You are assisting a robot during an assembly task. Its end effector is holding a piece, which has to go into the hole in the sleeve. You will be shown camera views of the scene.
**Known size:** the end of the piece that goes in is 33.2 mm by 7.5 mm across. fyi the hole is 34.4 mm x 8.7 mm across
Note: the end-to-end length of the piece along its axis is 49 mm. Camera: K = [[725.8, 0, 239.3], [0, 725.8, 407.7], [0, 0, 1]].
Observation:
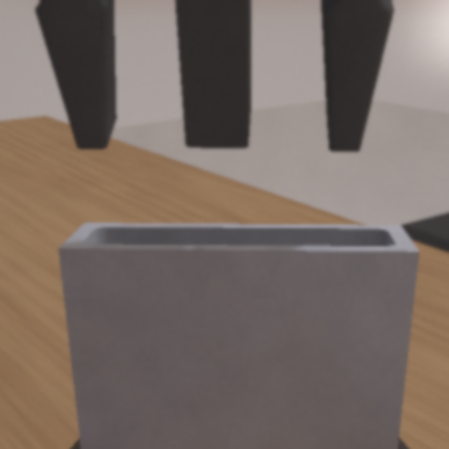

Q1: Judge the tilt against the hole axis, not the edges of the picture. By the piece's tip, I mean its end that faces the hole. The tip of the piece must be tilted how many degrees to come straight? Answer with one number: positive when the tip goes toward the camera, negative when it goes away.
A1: +21.4°
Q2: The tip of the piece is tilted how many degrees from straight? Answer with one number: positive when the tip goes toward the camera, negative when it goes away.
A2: -21.4°
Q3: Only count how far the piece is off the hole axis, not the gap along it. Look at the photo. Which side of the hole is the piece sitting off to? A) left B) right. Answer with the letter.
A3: A
